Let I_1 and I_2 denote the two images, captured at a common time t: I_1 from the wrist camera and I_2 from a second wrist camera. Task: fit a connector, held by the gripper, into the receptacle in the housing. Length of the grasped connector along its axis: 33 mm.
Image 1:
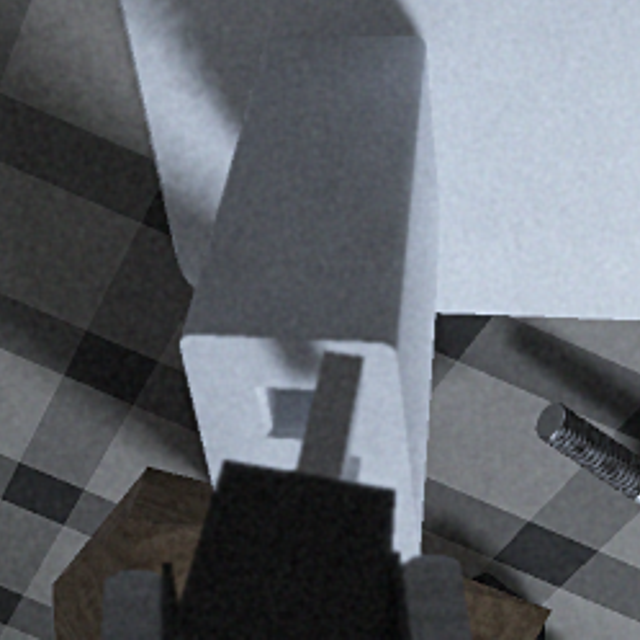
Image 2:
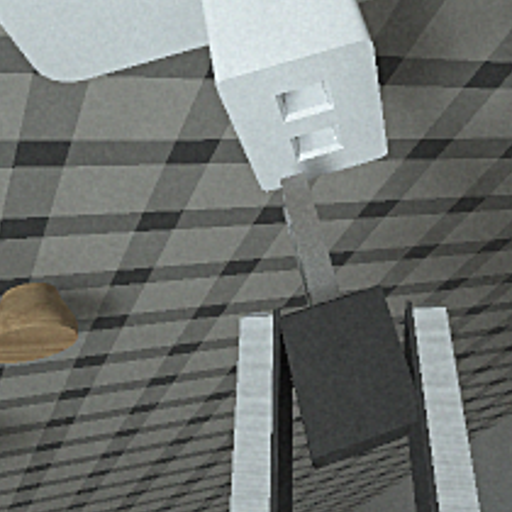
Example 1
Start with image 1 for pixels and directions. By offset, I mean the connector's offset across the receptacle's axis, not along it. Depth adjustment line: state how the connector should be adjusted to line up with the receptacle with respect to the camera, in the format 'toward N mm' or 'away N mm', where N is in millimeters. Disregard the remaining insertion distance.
away 11.8 mm
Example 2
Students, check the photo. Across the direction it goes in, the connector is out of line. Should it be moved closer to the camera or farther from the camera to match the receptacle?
Farther
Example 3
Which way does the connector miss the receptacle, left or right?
right
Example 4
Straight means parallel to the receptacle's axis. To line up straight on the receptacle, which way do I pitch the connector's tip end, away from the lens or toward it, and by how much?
Toward the lens, 6°
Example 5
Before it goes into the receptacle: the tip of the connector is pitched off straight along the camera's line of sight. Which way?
Away from the lens
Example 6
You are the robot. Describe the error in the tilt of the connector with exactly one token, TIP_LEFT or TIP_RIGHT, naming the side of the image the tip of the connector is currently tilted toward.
TIP_RIGHT
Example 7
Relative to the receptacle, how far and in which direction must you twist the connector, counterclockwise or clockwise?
Twist it 6° counterclockwise.
